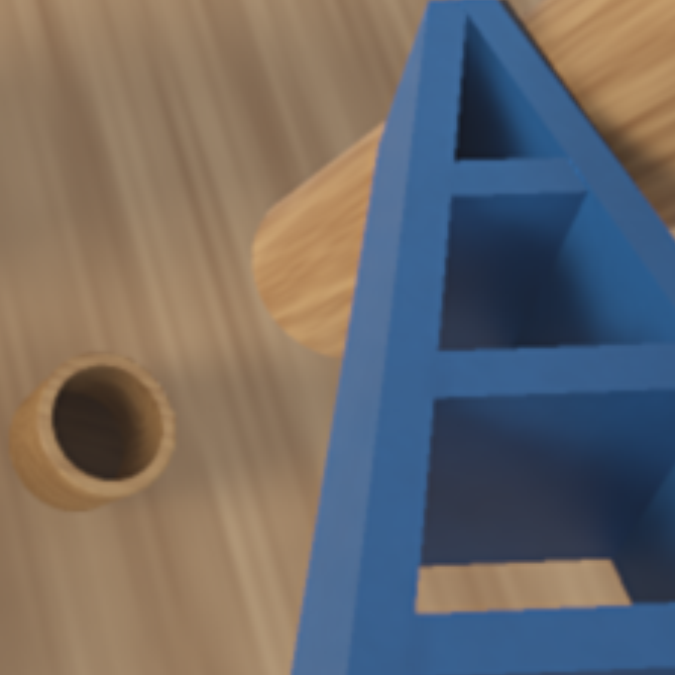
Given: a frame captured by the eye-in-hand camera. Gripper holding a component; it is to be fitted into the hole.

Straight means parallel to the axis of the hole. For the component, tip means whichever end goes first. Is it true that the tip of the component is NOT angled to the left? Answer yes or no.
no
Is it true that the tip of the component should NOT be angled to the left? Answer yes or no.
yes
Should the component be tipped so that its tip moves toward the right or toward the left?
Its tip should move toward the right.
